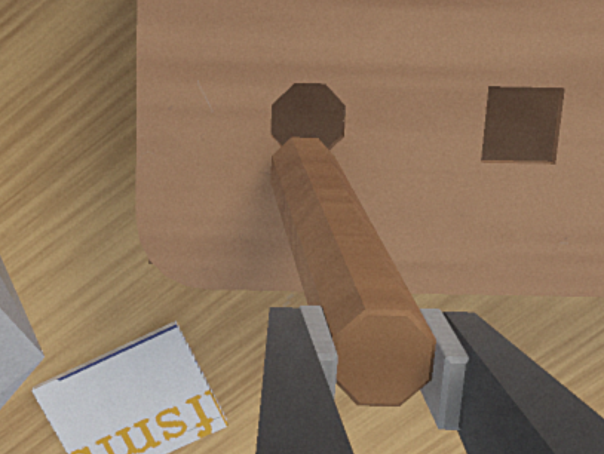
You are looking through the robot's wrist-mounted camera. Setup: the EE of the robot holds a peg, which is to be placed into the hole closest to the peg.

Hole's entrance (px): (308, 120)
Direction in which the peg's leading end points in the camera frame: [-0.02, -0.37, 0.93]
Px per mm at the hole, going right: 6.4
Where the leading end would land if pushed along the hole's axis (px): (302, 168)
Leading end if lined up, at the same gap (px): (308, 121)
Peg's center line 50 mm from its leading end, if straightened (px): (337, 252)
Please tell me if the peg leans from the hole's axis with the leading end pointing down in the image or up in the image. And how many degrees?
Up, 1°
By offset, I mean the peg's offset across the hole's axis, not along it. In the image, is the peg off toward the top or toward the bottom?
Bottom
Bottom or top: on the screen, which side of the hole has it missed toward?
bottom
